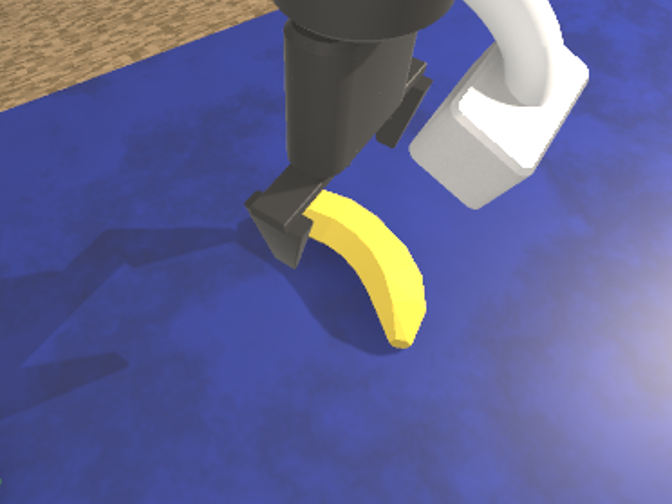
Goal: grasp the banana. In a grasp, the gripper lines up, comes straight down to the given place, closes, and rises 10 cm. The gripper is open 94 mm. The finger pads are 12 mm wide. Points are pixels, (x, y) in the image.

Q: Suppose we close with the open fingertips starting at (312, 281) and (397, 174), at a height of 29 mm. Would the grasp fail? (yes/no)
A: yes
